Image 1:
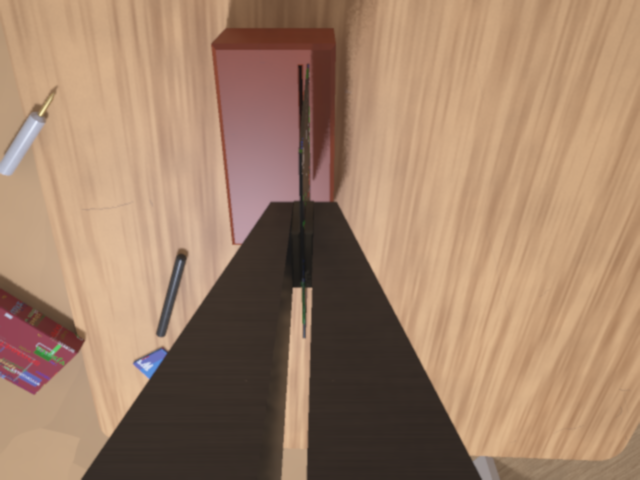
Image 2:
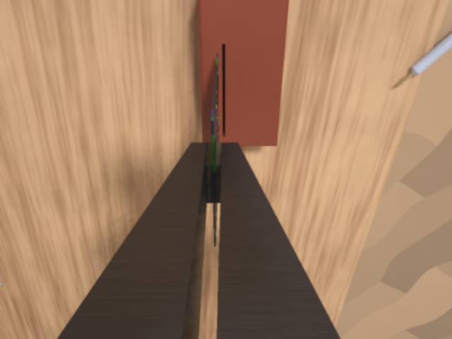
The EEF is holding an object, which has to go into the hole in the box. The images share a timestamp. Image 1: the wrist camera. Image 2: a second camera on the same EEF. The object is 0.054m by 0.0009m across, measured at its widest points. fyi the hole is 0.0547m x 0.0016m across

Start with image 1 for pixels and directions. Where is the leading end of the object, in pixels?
(308, 134)

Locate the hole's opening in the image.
(301, 134)

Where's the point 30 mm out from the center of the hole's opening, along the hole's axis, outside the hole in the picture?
(299, 164)

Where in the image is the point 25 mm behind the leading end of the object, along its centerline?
(307, 159)

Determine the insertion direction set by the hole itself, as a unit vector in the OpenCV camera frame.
[0.00, -0.52, 0.85]

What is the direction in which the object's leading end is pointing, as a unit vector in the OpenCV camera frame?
[0.00, -0.52, 0.85]

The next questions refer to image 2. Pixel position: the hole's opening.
(223, 94)

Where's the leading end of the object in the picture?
(218, 102)

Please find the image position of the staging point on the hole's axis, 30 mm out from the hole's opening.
(223, 114)

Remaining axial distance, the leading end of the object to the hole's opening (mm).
7 mm

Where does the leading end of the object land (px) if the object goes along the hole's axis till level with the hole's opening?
(218, 98)

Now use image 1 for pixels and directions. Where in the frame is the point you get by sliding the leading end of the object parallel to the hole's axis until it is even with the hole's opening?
(309, 128)

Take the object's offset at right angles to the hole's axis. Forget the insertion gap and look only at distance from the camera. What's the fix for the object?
Move it away from the camera.

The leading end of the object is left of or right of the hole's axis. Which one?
Right

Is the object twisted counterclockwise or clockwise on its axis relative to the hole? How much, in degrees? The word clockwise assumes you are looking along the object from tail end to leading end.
0°

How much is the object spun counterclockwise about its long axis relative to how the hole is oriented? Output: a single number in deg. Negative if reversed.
0
